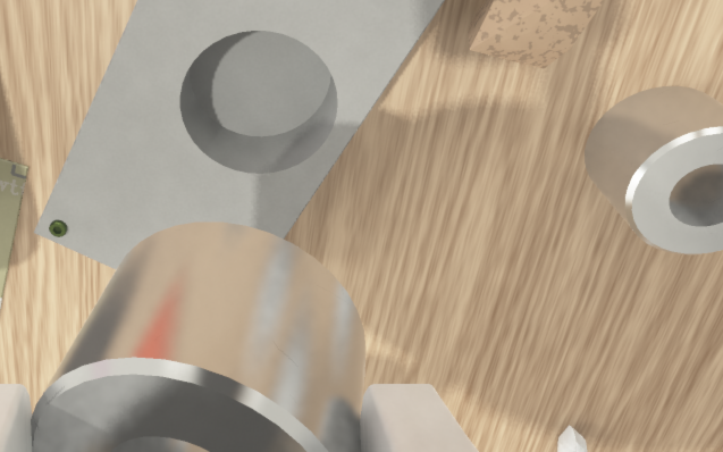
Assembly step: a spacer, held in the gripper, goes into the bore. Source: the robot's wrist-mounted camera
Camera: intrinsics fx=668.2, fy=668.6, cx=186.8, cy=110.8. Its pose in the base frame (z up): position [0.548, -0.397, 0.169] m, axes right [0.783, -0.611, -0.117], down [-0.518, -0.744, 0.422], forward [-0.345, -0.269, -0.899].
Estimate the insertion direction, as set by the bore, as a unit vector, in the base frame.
[0.00, 0.00, -1.00]
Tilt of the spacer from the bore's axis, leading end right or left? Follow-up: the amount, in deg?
9° right
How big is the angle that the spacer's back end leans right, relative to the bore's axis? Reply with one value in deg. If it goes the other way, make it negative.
-9
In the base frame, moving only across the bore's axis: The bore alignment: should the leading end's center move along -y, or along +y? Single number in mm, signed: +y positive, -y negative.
-1
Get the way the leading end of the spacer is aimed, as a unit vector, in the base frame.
[0.12, -0.10, -0.99]
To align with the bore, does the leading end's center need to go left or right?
right
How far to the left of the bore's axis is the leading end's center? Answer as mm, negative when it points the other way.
2
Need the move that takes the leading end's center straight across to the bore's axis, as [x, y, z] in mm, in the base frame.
[1.6, -1.2, 0.0]
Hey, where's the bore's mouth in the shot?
(257, 105)
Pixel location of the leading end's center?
(230, 332)
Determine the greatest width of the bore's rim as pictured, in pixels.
157
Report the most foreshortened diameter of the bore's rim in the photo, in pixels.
142
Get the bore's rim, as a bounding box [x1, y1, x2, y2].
[180, 30, 337, 173]
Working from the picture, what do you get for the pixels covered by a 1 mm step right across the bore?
4.3
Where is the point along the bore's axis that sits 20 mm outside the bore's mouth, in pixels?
(255, 146)
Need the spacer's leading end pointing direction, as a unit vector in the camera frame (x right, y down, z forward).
[0.27, -0.41, 0.87]
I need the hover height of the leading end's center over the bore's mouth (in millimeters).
73
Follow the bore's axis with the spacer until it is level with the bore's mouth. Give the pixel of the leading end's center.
(249, 105)
